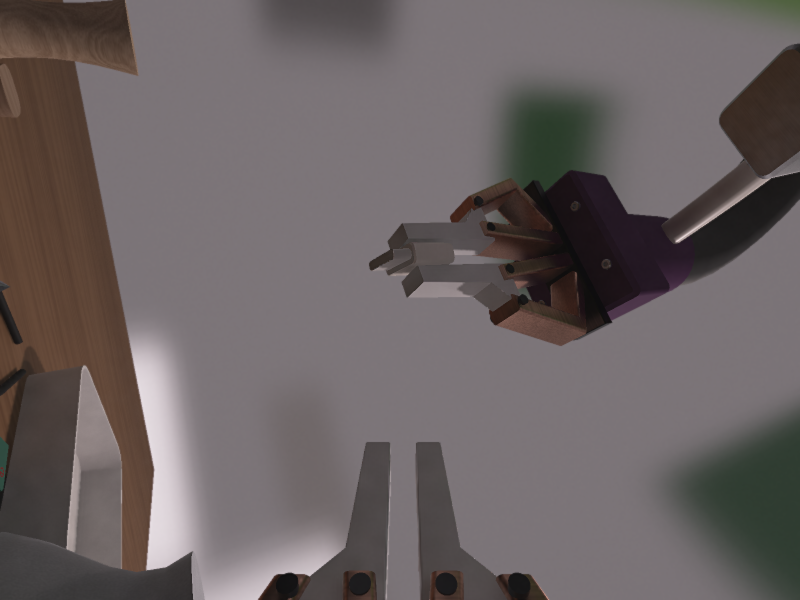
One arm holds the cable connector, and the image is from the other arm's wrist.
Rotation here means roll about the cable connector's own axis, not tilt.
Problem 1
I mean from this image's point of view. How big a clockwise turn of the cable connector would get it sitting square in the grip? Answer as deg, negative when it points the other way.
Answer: -15
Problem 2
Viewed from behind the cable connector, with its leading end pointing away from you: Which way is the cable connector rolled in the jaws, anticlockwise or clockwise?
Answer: anticlockwise
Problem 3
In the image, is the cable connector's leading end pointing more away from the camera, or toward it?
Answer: toward
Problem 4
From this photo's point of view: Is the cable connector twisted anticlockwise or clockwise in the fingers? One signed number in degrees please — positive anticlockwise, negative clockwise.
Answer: -15
